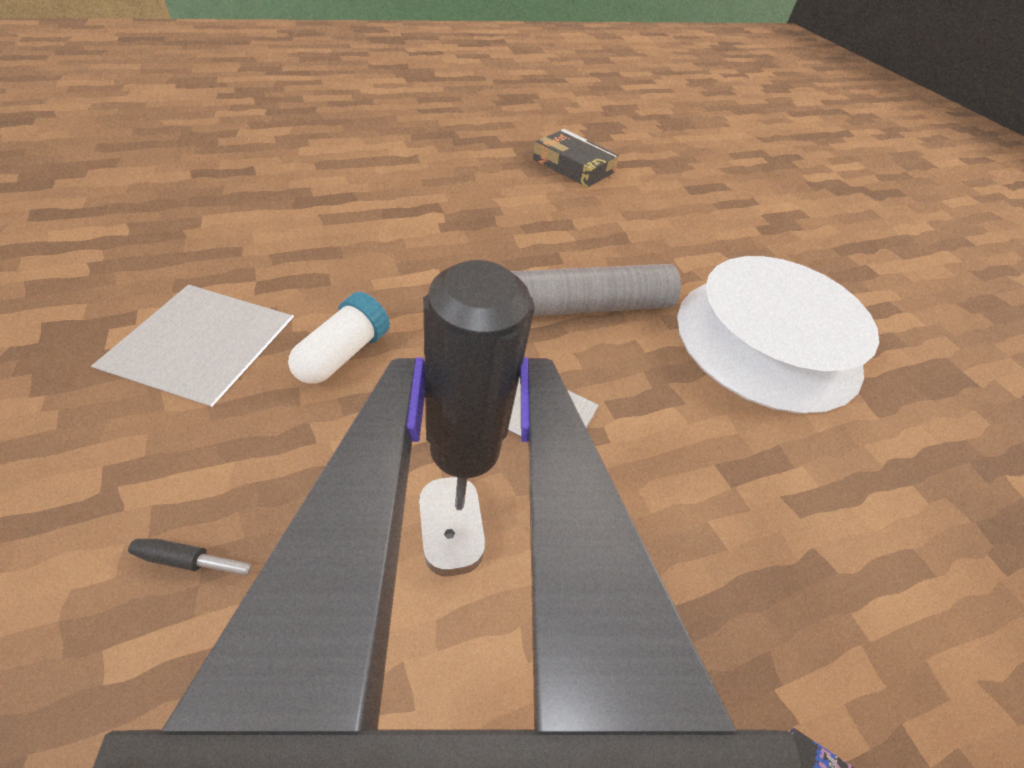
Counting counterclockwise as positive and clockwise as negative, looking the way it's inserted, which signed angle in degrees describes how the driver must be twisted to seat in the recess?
10.7°
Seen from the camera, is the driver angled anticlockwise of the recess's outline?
No
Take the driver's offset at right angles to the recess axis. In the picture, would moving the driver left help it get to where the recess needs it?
Yes
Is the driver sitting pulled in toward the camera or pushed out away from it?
Pushed out away from the camera, 6.8 mm.
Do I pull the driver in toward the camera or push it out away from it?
Pull it in toward the camera, 6.8 mm.
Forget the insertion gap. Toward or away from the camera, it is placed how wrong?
Too far away from the camera
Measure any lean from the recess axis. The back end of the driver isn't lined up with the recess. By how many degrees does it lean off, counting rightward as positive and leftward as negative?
+1.7°
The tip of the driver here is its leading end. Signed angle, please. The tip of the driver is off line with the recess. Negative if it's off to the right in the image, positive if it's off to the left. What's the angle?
1.7°
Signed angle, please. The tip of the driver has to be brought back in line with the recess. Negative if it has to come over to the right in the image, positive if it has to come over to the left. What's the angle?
-1.7°
